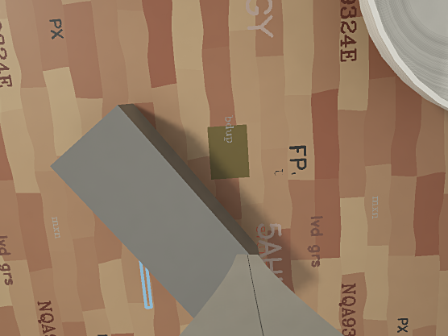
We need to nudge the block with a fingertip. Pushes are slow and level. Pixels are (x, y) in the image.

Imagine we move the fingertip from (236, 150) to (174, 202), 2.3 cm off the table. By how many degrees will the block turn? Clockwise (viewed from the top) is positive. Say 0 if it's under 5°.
0
